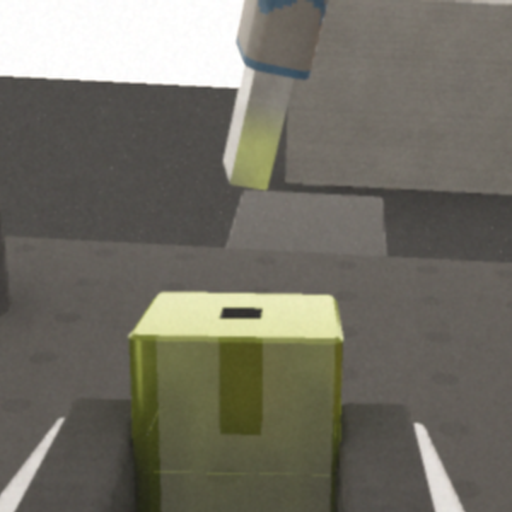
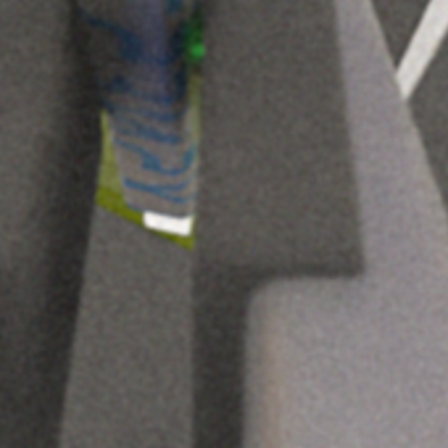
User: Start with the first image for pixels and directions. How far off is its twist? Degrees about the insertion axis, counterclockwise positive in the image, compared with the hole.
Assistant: +12.8
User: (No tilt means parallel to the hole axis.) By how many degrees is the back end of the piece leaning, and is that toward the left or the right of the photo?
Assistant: 12.4°, toward the right.
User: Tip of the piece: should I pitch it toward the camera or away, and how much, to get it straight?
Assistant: Toward, 17.7°
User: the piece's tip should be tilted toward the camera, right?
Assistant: yes
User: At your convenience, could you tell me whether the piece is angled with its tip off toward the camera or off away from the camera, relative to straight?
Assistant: Away
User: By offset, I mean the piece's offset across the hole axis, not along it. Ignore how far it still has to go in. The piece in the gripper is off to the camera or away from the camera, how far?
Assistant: Away from the camera, 5 mm.
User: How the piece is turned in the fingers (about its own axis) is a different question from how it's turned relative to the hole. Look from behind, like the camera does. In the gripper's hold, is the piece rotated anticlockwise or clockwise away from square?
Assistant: It's rotated clockwise by 12.7 degrees.
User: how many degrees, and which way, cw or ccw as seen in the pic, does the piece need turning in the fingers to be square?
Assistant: 12.7° ccw
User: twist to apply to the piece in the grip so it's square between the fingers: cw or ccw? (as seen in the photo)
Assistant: ccw
